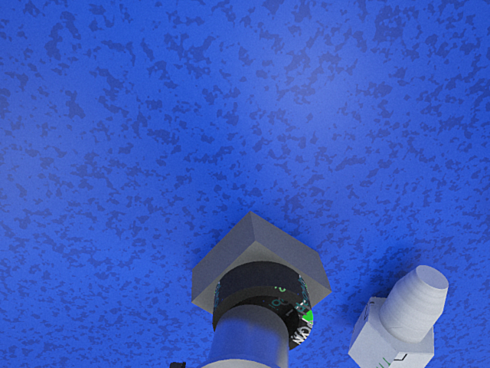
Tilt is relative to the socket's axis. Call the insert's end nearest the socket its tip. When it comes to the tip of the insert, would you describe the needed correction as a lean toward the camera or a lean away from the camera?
Toward

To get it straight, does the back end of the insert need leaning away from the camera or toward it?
Away from the camera

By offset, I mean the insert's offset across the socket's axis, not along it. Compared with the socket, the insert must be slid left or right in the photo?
Right

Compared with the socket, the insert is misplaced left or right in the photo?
Left

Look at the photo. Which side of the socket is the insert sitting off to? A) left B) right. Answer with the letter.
A

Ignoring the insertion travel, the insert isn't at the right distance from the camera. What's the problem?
It's too far from the camera.

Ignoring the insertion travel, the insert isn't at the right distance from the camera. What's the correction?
Bring it closer to the camera.

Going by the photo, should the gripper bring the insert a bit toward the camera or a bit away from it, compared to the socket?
A bit toward the camera, 2 mm.

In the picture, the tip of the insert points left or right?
right
